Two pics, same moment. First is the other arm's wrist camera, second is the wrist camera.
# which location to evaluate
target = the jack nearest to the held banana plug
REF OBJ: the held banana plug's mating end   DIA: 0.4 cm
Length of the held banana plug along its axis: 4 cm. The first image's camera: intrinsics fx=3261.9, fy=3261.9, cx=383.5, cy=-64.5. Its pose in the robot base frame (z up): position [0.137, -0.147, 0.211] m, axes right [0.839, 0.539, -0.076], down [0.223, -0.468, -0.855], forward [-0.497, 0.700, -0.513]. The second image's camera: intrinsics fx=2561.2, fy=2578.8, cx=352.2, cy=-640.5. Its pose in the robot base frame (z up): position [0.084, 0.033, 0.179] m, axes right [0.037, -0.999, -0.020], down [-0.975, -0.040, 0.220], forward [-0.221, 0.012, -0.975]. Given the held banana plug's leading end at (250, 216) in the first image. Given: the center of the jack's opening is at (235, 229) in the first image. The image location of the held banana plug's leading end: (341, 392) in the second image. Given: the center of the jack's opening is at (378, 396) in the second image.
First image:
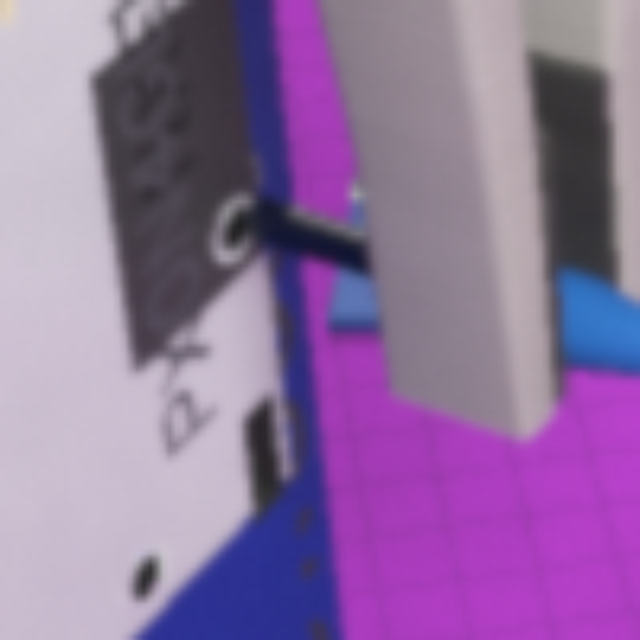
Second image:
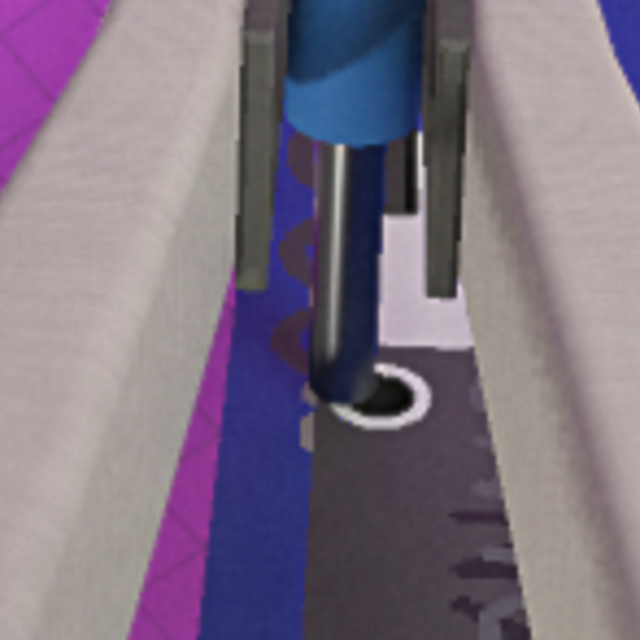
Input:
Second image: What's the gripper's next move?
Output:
Shift the held banana plug 0.22 cm right. Then push it straight in.
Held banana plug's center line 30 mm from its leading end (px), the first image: (550, 313)
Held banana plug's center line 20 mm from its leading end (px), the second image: (354, 77)
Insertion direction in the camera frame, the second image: [-0.04, 0.97, 0.22]
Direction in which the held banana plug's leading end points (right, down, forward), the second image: [-0.04, 0.97, 0.22]
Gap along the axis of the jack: 0.02 cm
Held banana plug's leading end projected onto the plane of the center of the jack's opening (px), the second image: (341, 394)
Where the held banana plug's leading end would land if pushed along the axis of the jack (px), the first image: (249, 215)
